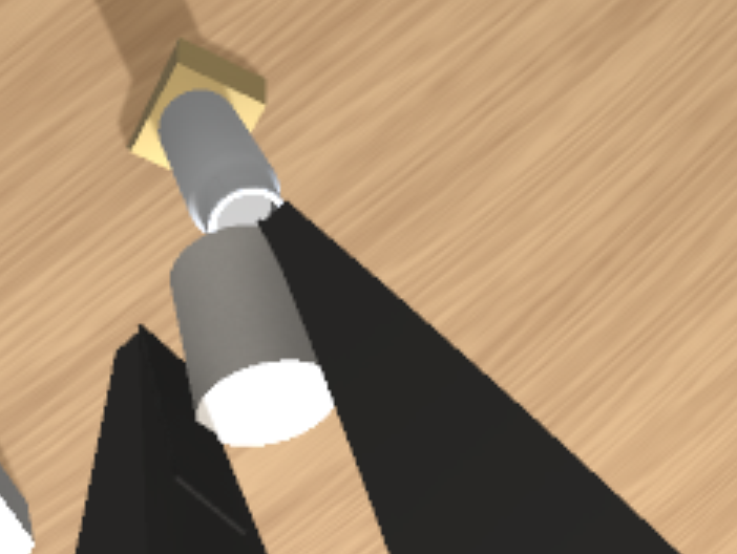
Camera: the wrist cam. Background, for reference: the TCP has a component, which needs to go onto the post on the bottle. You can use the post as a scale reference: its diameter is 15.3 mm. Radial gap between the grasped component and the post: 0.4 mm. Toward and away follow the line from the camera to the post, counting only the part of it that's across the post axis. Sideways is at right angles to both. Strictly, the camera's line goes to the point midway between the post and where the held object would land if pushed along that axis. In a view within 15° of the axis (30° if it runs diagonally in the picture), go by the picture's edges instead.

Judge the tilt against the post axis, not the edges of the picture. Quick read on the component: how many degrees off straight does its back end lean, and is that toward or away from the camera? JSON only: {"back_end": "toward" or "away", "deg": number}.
{"back_end": "away", "deg": 20}

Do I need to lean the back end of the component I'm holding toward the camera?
Yes.

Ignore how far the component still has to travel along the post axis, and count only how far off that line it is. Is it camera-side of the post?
Yes.

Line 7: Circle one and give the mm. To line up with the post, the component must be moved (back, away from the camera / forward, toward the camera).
Back, away from the camera, 13.2 mm

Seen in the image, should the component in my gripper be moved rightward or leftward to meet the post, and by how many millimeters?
Rightward, 5.2 mm

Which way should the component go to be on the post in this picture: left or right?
right

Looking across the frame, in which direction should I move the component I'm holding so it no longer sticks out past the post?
To the right.
